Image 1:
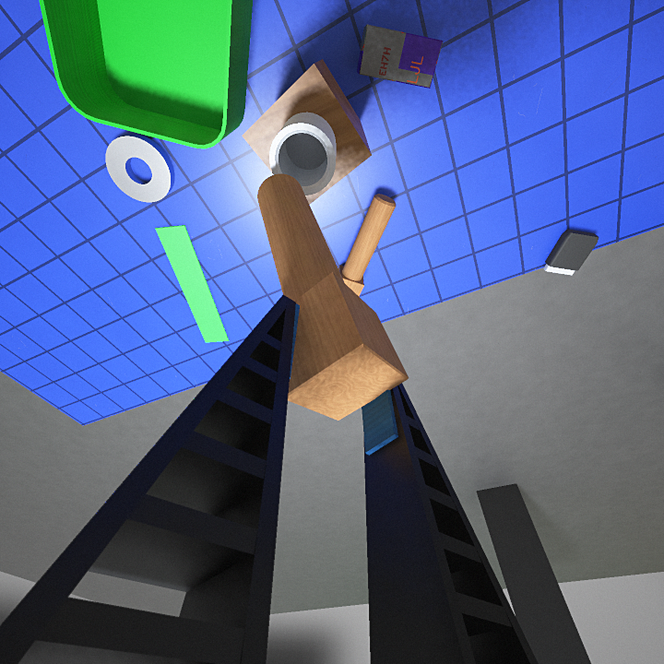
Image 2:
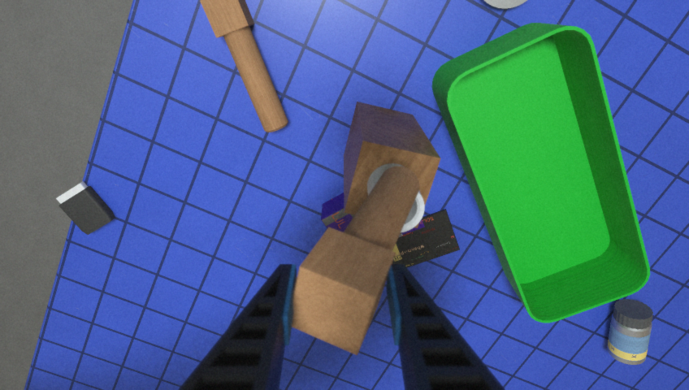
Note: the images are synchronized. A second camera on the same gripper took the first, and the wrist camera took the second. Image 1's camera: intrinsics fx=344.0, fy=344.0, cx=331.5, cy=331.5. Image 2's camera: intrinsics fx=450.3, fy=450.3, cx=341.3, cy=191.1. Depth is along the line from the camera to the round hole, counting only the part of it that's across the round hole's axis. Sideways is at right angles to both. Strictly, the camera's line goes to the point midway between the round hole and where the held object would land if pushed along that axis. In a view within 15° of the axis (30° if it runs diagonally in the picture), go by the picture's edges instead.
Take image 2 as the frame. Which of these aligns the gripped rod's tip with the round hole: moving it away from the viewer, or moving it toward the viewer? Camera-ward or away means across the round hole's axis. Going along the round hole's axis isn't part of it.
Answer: away
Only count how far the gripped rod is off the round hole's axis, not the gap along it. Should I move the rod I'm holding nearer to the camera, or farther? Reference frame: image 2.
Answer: I should move it farther.
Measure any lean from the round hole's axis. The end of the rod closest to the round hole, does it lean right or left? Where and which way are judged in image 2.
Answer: It leans right.
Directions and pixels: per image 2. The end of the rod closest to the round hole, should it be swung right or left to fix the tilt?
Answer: It should be swung left.
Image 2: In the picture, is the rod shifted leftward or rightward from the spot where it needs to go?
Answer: It's shifted rightward.
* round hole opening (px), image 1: (302, 161)
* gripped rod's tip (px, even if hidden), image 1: (279, 194)
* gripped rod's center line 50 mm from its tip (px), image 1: (301, 255)
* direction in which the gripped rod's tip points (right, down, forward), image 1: [-0.27, -0.73, 0.62]
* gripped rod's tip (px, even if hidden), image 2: (400, 183)
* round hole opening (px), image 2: (397, 209)
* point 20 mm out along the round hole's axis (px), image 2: (401, 224)
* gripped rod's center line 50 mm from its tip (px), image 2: (376, 225)
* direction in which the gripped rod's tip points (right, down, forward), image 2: [0.33, -0.40, 0.85]
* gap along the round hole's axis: 5.1 mm
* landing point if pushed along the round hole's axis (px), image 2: (399, 180)
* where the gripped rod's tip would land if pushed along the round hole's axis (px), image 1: (281, 191)
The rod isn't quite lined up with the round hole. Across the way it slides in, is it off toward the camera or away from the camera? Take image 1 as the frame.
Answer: away
